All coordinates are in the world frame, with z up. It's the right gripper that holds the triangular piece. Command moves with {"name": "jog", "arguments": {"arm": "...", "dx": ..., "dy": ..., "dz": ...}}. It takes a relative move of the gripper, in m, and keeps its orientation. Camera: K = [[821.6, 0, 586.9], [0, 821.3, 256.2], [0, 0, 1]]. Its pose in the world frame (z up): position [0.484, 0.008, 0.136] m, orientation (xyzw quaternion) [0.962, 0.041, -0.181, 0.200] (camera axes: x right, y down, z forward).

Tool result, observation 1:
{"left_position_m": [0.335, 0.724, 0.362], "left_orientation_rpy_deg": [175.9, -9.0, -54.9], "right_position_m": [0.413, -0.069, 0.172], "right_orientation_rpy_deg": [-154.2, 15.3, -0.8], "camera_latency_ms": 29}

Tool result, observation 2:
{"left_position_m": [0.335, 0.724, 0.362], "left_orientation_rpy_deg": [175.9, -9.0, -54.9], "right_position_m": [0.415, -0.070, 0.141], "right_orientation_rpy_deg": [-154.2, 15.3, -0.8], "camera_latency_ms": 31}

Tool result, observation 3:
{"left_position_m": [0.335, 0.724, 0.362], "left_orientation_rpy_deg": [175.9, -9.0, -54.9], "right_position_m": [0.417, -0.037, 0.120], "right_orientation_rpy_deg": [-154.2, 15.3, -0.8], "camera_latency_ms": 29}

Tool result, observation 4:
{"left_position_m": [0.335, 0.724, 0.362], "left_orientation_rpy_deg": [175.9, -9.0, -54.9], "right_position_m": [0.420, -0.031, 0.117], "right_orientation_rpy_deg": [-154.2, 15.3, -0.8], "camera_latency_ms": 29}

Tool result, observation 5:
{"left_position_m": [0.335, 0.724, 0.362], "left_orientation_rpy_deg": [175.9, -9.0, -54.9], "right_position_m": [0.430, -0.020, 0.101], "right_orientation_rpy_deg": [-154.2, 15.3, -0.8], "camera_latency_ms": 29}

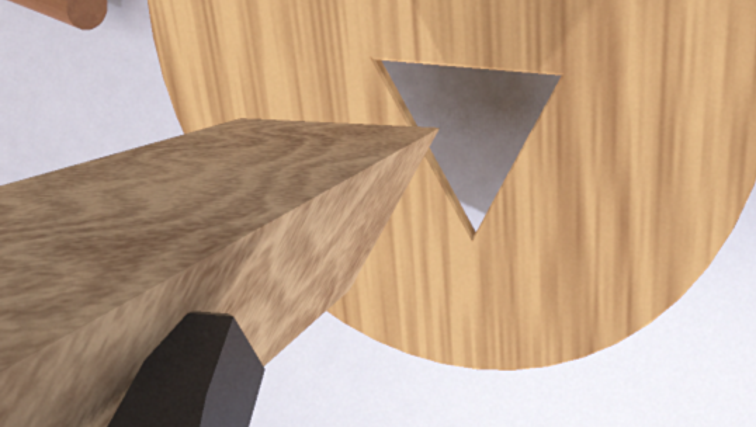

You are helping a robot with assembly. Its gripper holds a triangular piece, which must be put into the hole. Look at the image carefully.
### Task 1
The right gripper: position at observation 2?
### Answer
[0.415, -0.070, 0.141]

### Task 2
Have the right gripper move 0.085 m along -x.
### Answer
{"name": "jog", "arguments": {"arm": "right", "dx": -0.085, "dy": 0.000, "dz": 0.000}}
